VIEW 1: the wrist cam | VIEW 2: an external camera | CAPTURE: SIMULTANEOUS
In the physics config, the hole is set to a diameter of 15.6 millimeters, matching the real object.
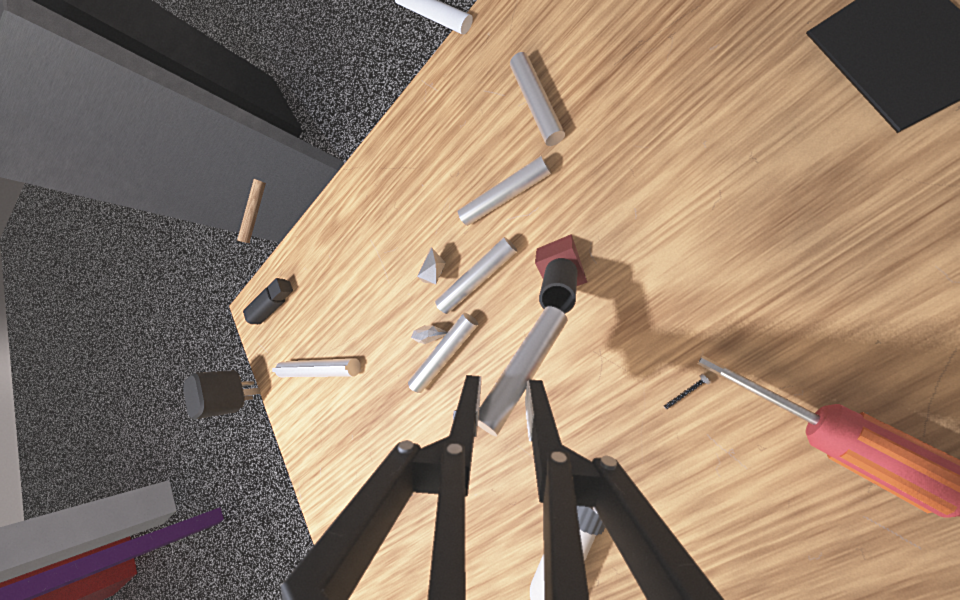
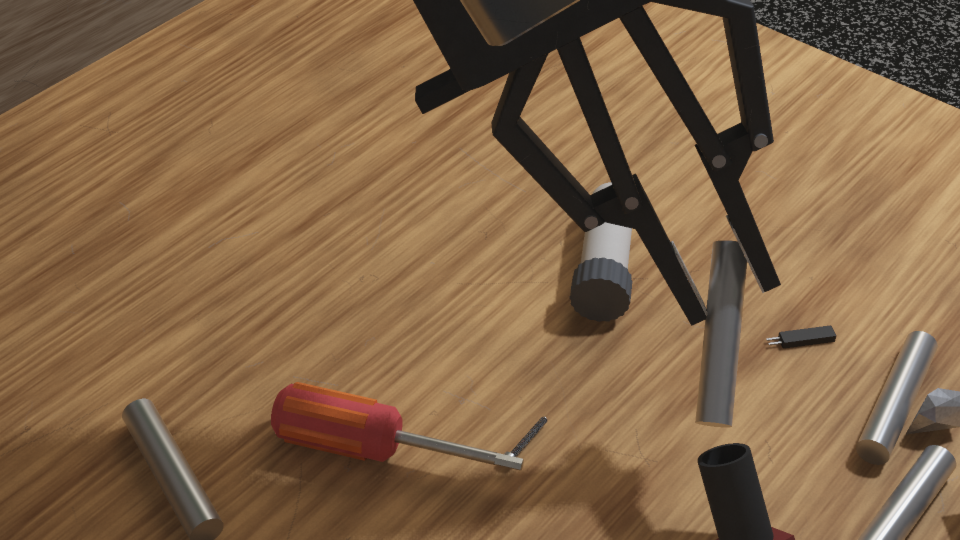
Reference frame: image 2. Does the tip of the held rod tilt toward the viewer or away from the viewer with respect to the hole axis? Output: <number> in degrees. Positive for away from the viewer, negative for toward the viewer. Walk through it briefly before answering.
If it were straight, the held rod would be seen about 69° from end-on
It's seen about 96° from end-on
Its rear end leans 96 - 69 = 27° away from the viewer, so its tip points toward the viewer
Final answer: -27

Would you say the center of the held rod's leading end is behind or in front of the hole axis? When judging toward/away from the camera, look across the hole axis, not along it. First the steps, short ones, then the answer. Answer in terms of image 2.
Image 2: tip at (713, 424), hole at (723, 454)
Image 1: tip at (556, 315), hole at (557, 299)
Let g be the gap along the axis, d the offset away from image 2's camera, and s the offset to the right in image 2
s ≈ -0.6 mm
In image 2 it looks 10.9 mm out along the axis: 0.93 g + 0.38 d = 10.9
In image 1 it looks 7.8 mm out along the axis: 0.48 g + 0.88 d = 7.8
Solving: g = 10.4 mm, d = 3.2 mm
Final answer: behind

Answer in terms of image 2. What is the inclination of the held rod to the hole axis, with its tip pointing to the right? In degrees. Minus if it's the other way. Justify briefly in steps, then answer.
Tip at (713, 424)
50 mm back along its center line: (727, 283)
If it were straight, that would be at (676, 289)
The difference has a component of 51.2 px to the right
At about 2.92 px/mm, that's 51.2 / 2.92 = 17.5 mm
Its rear end leans asin(17.5 / 50) = 20° that way, so its tip points to the left
Final answer: -20
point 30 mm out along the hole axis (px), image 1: (552, 331)
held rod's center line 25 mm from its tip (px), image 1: (530, 354)
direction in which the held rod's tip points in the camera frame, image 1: [0.55, -0.72, 0.42]
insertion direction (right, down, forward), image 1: [0.24, -0.47, 0.85]
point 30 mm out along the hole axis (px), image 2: (701, 375)
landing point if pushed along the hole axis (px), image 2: (721, 451)
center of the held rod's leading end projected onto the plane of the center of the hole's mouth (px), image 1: (557, 305)

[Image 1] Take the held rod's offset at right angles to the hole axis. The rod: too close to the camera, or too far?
Too far
